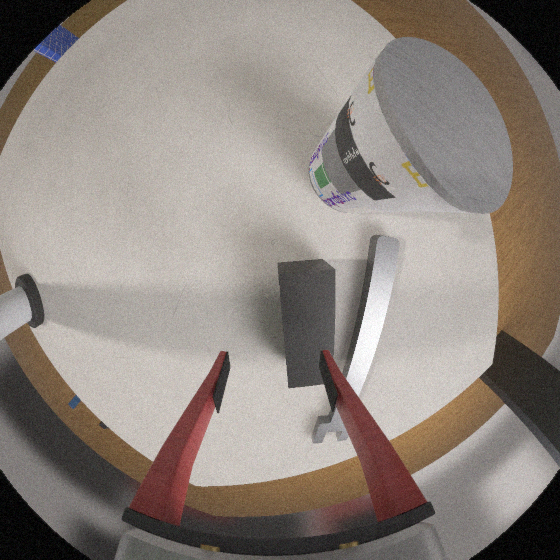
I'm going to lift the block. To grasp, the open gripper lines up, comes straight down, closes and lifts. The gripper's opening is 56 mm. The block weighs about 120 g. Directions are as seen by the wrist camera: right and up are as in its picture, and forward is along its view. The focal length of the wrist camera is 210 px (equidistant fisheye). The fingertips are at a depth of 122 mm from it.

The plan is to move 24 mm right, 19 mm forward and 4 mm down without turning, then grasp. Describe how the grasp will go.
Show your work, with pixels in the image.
Open fingertips: [269, 356] and [346, 352]
Their height above the table: 45 mm
Way in: clear.
Between the pads: nothing. They close 7 mm short of it.
Answer: The fingers miss it, and close on air.

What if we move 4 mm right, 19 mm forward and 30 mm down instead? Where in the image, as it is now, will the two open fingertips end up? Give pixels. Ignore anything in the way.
[243, 386] and [318, 385]

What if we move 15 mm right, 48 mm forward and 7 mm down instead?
[261, 346] and [326, 344]

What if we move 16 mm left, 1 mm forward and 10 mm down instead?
[206, 371] and [293, 373]

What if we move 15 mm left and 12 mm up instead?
[204, 339] and [295, 341]
